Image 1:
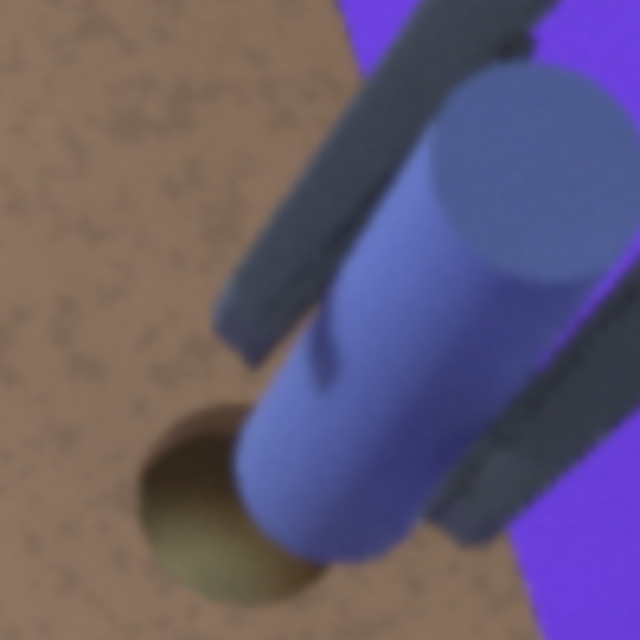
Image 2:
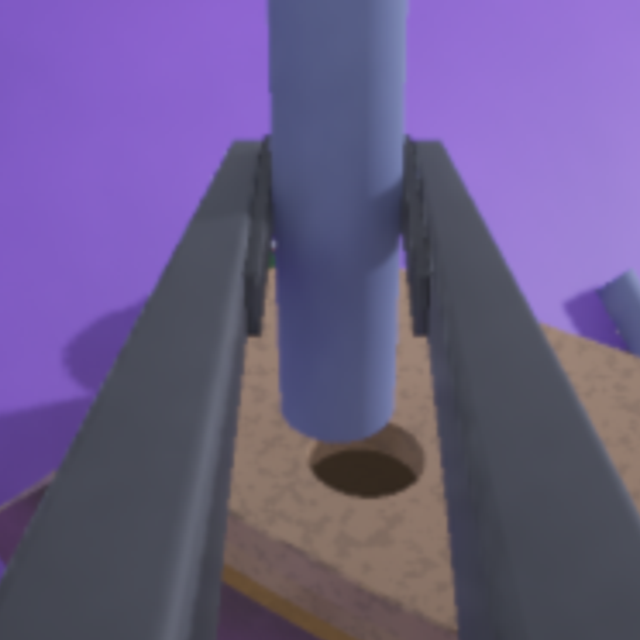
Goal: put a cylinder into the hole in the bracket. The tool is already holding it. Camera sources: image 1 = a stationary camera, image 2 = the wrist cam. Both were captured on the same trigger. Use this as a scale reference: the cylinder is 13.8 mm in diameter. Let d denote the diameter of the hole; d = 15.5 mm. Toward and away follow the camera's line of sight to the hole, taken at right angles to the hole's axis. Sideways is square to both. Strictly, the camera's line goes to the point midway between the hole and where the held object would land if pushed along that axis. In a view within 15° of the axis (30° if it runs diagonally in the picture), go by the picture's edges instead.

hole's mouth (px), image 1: [243, 504]
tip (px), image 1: [334, 470]
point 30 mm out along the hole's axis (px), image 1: [307, 359]
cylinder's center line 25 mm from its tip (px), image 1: [411, 359]
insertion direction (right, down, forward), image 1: [-0.28, 0.20, 0.94]
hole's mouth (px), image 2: [366, 456]
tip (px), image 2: [337, 404]
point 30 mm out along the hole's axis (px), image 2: [384, 267]
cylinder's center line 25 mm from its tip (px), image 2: [337, 231]
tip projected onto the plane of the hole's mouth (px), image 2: [332, 467]
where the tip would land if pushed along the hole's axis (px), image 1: [310, 520]
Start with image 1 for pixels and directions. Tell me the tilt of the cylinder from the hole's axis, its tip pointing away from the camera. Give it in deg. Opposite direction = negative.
0.7
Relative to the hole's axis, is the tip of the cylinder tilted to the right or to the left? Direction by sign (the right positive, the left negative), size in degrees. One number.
-3.1
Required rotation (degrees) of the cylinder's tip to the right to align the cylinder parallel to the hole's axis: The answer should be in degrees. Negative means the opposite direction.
3.1
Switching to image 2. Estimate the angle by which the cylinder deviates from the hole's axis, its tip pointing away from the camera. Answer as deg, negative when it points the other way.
0.4
